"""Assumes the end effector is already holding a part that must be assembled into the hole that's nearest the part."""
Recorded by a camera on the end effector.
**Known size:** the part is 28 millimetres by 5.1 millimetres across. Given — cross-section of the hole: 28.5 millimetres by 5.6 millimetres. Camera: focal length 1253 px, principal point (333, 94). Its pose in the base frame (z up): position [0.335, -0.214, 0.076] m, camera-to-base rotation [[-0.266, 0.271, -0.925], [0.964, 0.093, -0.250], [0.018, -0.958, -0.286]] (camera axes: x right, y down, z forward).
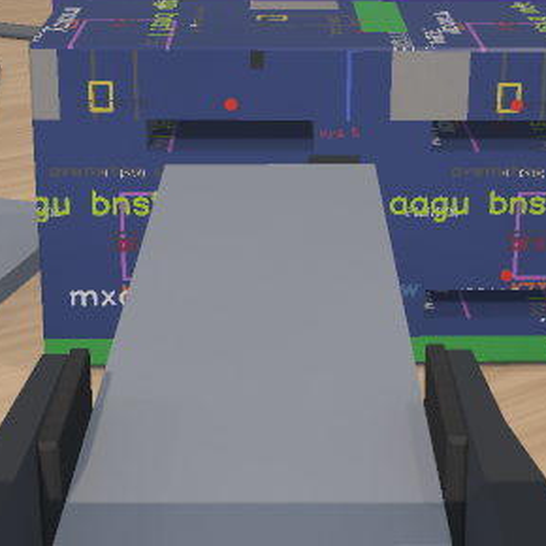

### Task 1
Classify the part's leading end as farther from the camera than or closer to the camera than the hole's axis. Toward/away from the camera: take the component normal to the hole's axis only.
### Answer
Closer
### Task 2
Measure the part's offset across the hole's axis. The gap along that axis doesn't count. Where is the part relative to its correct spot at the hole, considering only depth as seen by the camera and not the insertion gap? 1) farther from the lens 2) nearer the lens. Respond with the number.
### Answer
2
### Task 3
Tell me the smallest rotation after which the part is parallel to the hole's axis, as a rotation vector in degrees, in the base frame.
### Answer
[0, 1, 1]
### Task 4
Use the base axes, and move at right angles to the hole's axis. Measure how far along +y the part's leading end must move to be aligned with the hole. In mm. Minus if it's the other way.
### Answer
-6
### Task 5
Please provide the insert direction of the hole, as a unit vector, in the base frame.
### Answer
[-0.95, -0.31, 0.00]
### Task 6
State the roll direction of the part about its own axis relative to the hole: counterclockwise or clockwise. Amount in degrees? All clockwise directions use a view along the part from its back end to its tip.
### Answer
Counterclockwise, 0.7°
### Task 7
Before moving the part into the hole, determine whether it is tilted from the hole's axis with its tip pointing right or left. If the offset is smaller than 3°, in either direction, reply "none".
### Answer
none
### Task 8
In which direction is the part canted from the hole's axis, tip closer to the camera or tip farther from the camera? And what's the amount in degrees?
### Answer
Farther, 1.0°
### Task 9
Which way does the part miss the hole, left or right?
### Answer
right
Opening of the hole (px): (231, 135)
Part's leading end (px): (270, 181)
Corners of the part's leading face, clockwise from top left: (165, 164), (374, 163), (373, 199), (166, 200)
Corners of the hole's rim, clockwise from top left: (146, 119), (315, 120), (314, 151), (146, 151)
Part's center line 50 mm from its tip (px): (262, 356)
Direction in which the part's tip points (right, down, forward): [-0.03, -0.27, 0.96]
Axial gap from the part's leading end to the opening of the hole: 43 mm
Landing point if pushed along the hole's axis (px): (270, 90)
